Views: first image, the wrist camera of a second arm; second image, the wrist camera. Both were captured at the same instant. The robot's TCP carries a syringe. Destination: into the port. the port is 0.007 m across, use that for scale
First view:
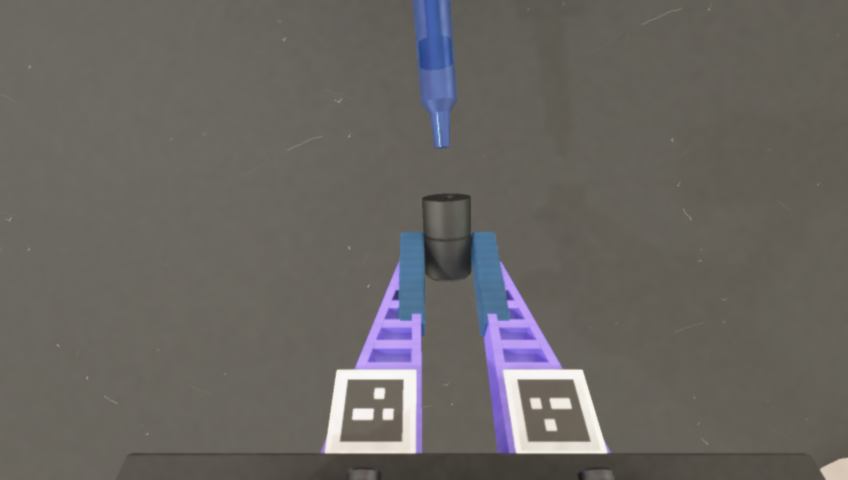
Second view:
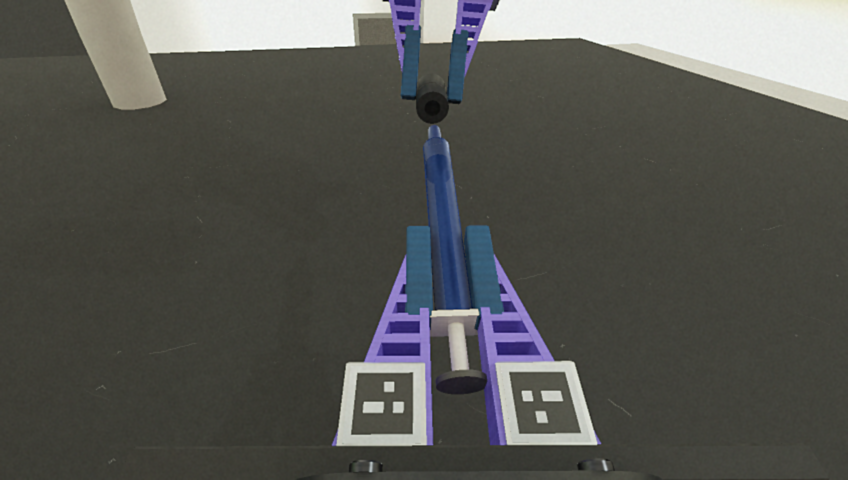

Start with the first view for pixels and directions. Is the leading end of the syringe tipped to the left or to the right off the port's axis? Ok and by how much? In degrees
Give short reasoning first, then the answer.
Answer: Leading end at (442, 147)
30 mm back along its center line: (434, 36)
If it were straight, that would be at (439, 31)
The difference has a component of 5.4 px to the left
At about 3.69 px/mm, that's 5.4 / 3.69 = 1.5 mm
Its rear end leans asin(1.5 / 30) = 3° that way, so its leading end points to the right
=> Right, 3°
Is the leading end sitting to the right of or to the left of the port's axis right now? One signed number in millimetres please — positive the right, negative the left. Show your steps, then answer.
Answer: Leading end at (442, 147), port at (446, 197)
Gap along the axis ≈ 14.0 mm
Pushed straight in, it lands at (443, 195)
Its miss has a component of 2.3 px to the left
Scale that way ≈ 3.4 px/mm
Offset = 2.3 / 3.4 = 0.7 mm
=> -0.7
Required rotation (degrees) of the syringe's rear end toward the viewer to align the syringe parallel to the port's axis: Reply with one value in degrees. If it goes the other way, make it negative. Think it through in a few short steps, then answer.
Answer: If it were straight, the syringe would be seen about 88° from end-on
It's seen about 95° from end-on
Its rear end leans 95 - 88 = 7° away from the viewer, so its leading end points toward the viewer
=> 7
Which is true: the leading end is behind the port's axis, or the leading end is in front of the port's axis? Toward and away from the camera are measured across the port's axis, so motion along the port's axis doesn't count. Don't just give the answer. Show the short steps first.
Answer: The first view: leading end at (442, 147), port at (446, 197)
The second view: leading end at (433, 129), port at (432, 108)
Let g be the gap along the axis, d the offset away from the first view's camera, and s the offset to the right in the first view
s ≈ -0.7 mm
In the first view it looks 14.3 mm out along the axis: 0.99 g + 0.17 d = 14.3
In the second view it looks 8.4 mm out along the axis: 0.38 g + 0.9 d - 0.23 s = 8.4
Solving: g = 13.9 mm, d = 3.3 mm
=> Behind
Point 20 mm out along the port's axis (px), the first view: (444, 125)
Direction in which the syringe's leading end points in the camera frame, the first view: [0.09, 0.99, 0.15]
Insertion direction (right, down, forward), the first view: [0.05, 0.96, 0.28]
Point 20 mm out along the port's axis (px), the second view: (434, 128)
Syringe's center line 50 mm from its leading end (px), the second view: (443, 217)
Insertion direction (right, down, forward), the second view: [0.00, -0.67, 0.74]
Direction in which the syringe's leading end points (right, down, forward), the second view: [-0.03, -0.76, 0.65]
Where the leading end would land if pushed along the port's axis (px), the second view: (432, 115)
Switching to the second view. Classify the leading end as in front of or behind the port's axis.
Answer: Behind
